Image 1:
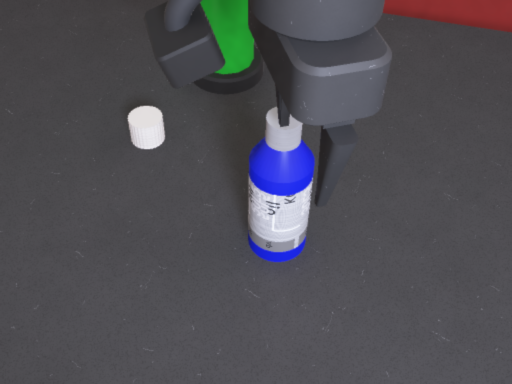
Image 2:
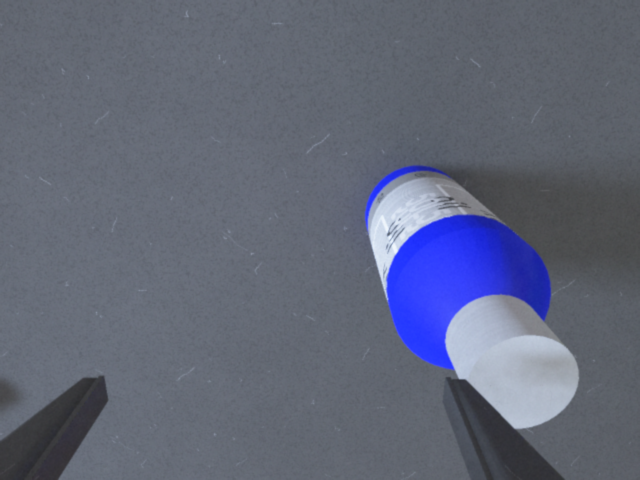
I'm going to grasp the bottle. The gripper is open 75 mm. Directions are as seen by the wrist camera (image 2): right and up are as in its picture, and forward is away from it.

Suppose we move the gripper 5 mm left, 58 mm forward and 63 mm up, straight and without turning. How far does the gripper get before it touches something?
All the way

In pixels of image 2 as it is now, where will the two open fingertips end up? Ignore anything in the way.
(168, 153) and (386, 154)

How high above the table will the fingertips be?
86 mm

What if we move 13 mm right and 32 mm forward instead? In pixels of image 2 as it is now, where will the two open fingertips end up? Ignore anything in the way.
(201, 353) and (460, 354)
